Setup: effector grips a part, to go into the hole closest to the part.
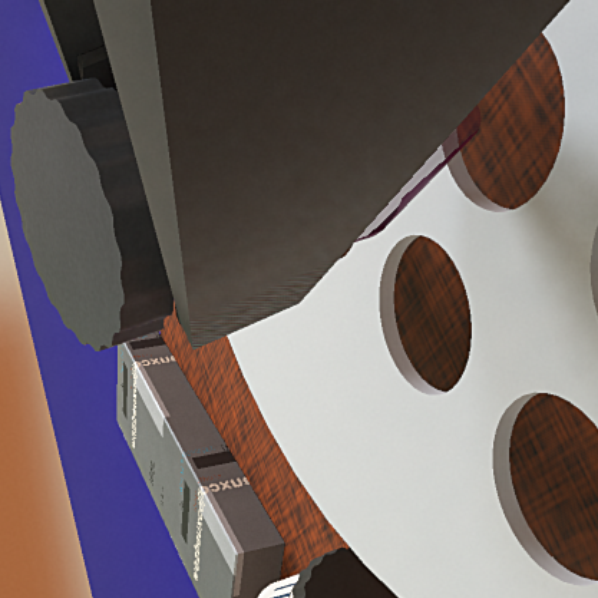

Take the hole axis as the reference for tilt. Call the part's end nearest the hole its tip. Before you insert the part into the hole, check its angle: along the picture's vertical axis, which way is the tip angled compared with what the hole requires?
Up
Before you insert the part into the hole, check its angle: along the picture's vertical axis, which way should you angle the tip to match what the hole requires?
Down
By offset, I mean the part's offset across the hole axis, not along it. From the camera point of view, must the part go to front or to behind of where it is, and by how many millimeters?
To front, 4 mm
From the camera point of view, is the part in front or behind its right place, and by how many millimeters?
Behind, 4 mm
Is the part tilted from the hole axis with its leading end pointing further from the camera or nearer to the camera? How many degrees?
9° further
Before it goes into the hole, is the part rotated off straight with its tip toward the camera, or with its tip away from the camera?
It's rotated with its tip away from the camera.
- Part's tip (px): (464, 117)
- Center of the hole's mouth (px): (495, 114)
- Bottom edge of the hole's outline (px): (497, 211)
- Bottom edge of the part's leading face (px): (467, 138)
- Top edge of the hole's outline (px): (494, 13)
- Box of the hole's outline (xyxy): [439, 12, 564, 211]
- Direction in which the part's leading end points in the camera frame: [0.87, -0.30, 0.40]
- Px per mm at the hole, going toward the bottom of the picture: 6.9
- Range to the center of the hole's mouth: 14.8 cm
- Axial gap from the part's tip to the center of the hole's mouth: 2 mm
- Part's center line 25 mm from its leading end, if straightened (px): (315, 130)
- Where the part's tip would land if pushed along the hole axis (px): (478, 116)
